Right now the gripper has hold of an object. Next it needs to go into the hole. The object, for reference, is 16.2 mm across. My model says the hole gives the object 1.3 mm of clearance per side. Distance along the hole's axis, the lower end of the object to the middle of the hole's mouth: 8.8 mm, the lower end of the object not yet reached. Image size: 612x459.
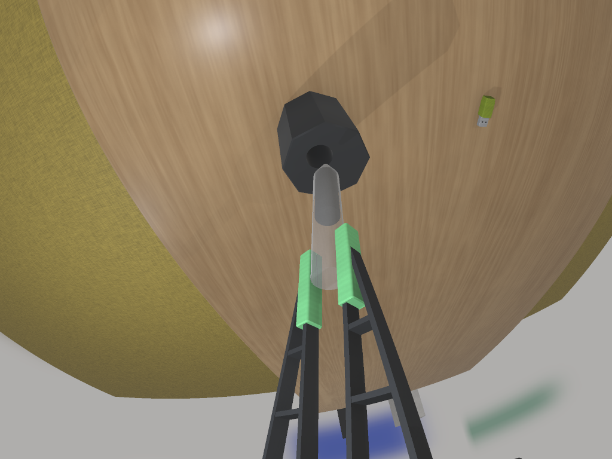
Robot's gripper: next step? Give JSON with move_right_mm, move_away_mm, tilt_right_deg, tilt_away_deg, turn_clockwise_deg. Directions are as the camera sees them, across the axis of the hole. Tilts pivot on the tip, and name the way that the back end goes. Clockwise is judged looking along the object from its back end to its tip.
{"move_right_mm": -1.7, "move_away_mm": -3.2, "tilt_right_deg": 9, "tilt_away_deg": 6, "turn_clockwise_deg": 0}
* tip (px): [325, 166]
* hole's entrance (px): [319, 156]
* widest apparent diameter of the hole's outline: 27 px
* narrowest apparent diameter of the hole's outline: 23 px
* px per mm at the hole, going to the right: 1.4
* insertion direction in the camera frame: [-0.15, -0.70, 0.70]
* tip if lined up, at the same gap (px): [321, 163]
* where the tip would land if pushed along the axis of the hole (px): [323, 159]
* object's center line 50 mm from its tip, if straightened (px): [343, 215]
